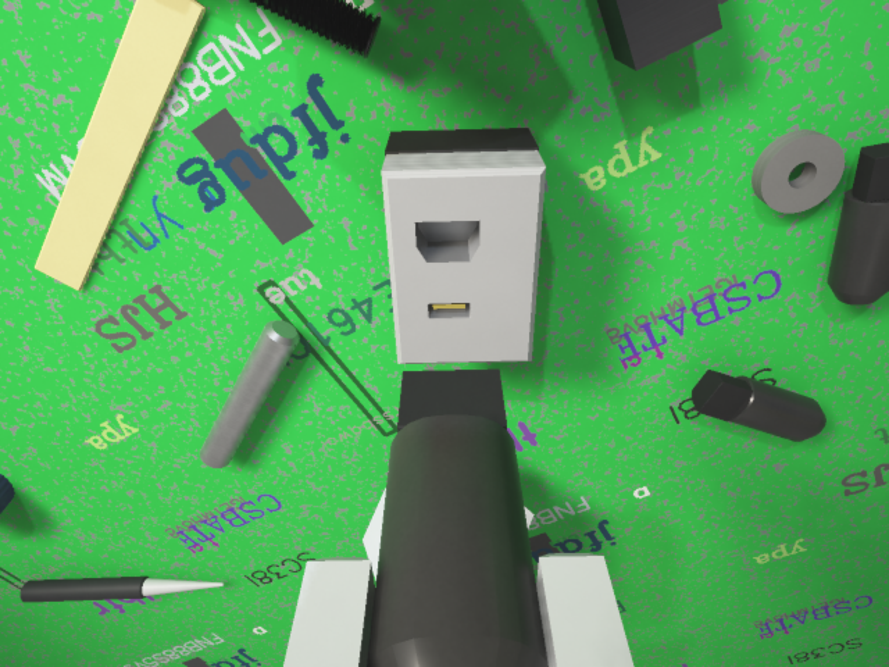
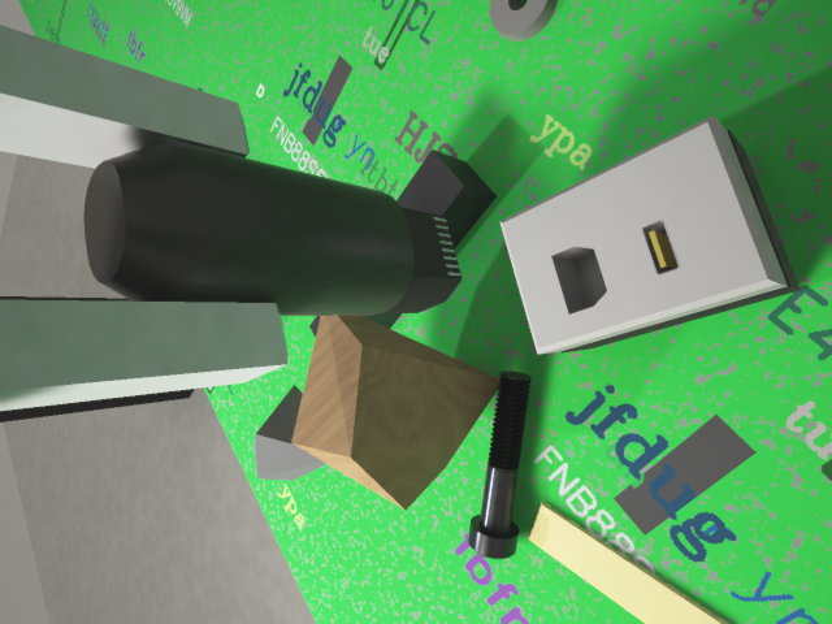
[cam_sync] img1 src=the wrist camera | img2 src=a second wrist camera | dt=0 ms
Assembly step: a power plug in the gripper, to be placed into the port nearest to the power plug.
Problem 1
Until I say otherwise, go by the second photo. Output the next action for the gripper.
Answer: It's lined up and straight, so slide it straight in.
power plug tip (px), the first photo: (451, 394)
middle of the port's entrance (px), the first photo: (447, 242)
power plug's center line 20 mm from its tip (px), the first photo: (453, 481)
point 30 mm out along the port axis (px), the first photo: (449, 296)
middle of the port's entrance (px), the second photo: (579, 277)
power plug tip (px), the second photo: (430, 259)
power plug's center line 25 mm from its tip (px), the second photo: (321, 247)
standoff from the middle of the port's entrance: 65.0 mm
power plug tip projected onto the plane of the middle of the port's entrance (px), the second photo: (580, 277)
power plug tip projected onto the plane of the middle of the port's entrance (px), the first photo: (448, 243)
